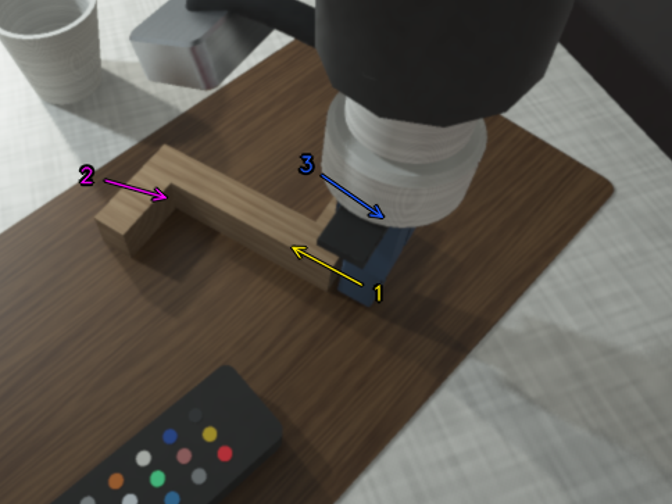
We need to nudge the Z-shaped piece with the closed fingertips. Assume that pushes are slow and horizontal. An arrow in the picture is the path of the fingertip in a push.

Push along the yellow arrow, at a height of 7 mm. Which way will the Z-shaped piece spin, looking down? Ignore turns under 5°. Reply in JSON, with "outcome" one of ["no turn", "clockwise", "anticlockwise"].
{"outcome": "no turn"}
